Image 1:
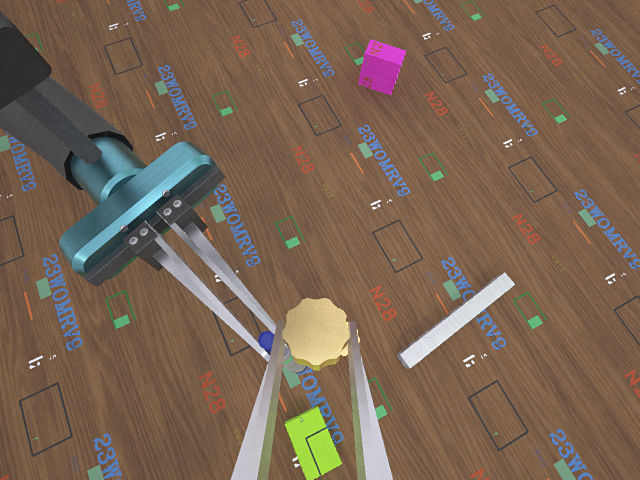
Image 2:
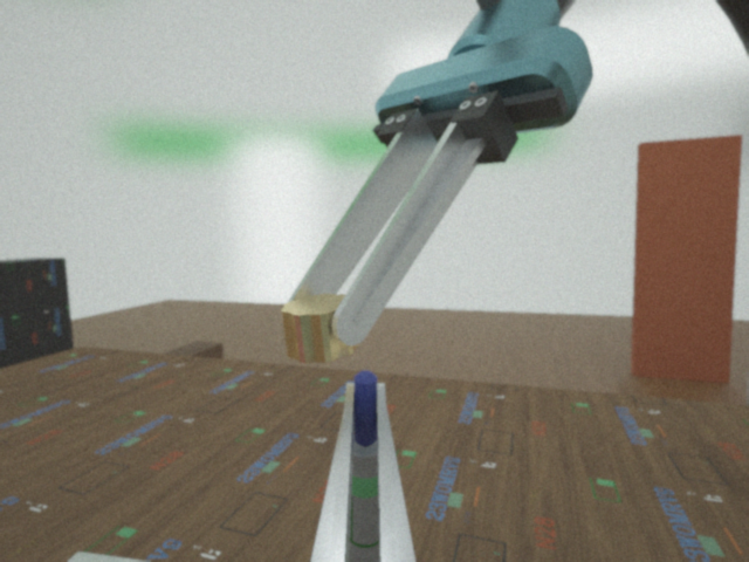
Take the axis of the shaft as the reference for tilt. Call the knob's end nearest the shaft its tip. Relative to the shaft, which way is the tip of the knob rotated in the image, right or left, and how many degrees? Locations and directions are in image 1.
Left, 4.9 degrees

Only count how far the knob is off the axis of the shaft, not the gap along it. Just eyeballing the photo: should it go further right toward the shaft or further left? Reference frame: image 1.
It should go further left.

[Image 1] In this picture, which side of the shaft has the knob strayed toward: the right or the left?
It has strayed toward the right.

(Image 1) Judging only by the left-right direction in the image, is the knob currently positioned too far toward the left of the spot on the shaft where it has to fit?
No

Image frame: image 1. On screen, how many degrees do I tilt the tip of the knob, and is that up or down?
2.2°, up

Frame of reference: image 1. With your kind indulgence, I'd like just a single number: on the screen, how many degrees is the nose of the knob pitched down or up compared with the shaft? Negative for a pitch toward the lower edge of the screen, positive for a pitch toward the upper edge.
-2.2°

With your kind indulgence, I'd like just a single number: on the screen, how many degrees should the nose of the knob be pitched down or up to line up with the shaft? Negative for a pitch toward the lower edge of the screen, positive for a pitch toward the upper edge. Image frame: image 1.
+2.2°
